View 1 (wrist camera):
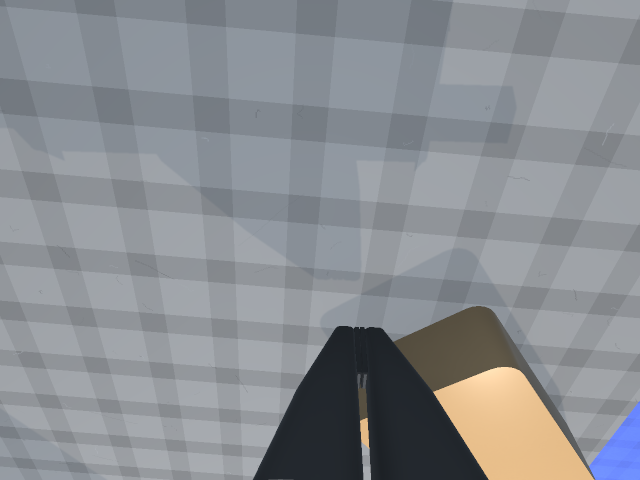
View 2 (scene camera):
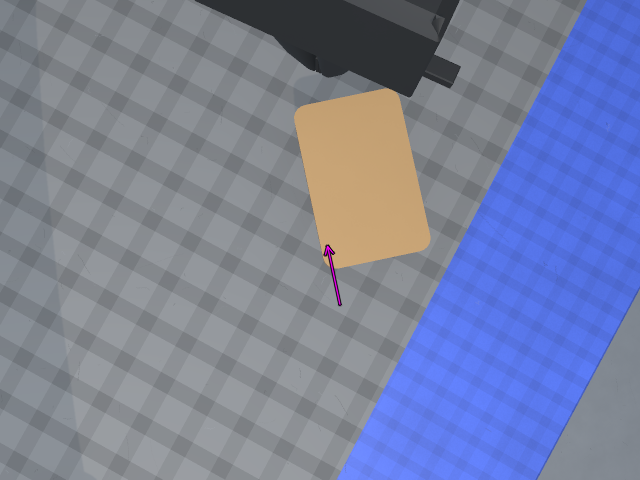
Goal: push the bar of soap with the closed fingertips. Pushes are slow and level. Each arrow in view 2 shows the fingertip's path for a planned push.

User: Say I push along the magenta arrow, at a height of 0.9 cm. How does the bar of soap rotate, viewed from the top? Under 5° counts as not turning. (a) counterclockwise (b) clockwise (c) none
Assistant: b
